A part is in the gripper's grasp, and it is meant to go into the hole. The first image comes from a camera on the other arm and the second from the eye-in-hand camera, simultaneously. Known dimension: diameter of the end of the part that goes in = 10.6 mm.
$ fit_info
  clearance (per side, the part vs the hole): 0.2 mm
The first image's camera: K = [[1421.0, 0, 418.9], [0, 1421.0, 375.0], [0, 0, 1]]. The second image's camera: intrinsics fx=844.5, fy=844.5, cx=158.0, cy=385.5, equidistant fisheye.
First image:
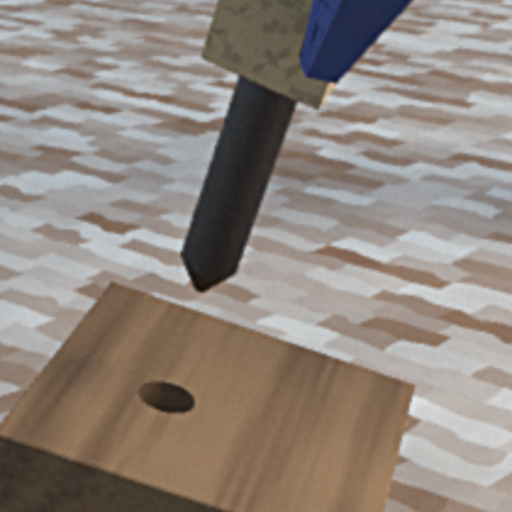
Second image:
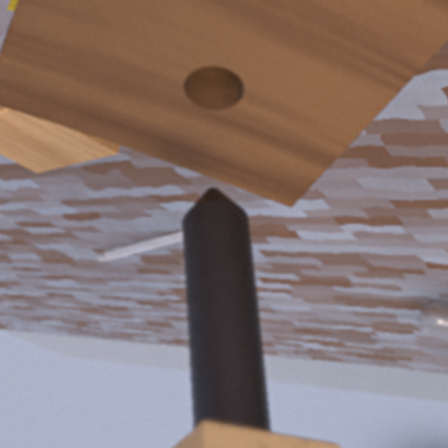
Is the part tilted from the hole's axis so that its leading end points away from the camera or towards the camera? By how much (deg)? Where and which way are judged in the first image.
7° away

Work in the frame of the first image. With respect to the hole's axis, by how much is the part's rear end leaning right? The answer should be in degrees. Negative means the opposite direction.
3

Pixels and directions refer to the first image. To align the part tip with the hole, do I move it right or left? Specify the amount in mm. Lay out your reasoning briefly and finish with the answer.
Leading end at [199, 288], hole at [166, 397]
Gap along the axis ≈ 24.9 mm
Pushed straight in, it lands at [169, 401]
Its miss has a component of 3.2 px right
Scale that way ≈ 5.32 px/mm
Offset = 3.2 / 5.32 = 0.6 mm
Answer: 0.6 mm left

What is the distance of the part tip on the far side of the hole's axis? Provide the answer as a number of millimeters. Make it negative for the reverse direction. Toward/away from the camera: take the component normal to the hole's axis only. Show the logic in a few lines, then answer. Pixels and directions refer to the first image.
The first image: leading end at [199, 288], hole at [166, 397]
The second image: leading end at [212, 191], hole at [214, 88]
Let g be the gap along the axis, d the offset away from the first image's camera, and s the offset to the right in the first image
s ≈ 0.6 mm
In the first image it looks 20.6 mm out along the axis: 0.86 g + 0.52 d = 20.6
In the second image it looks 1.4 mm across the axis (right is positive): -0.97 d + 0.24 s = 1.4
Solving: g = 24.7 mm, d = -1.3 mm
Answer: -1.3
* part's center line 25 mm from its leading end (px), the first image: [238, 174]
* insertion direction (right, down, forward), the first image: [-0.31, 0.84, 0.46]
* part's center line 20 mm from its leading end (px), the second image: [221, 293]
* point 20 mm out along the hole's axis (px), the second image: [206, 170]
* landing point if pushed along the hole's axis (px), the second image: [221, 88]
